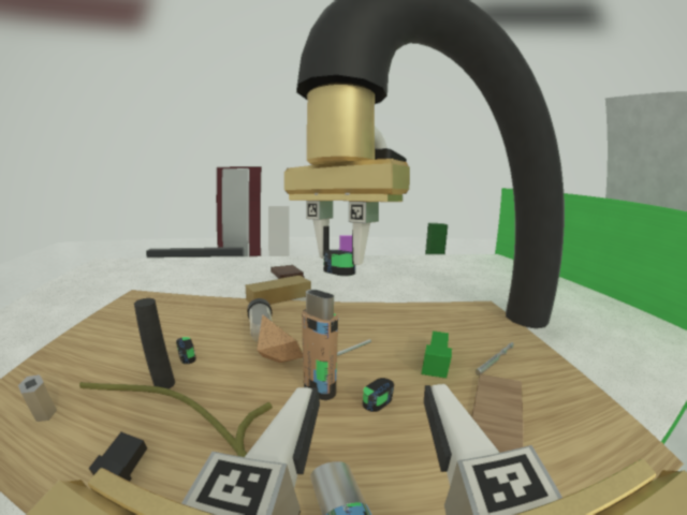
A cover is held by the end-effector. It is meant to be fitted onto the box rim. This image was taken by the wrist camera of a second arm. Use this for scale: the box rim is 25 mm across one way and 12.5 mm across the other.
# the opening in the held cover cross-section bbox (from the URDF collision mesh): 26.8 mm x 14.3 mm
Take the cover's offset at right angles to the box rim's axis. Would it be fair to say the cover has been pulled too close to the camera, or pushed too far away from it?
pushed
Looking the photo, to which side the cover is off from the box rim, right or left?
Right
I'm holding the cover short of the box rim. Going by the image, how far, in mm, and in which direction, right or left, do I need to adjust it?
16 mm, left
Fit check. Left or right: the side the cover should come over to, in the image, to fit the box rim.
Left
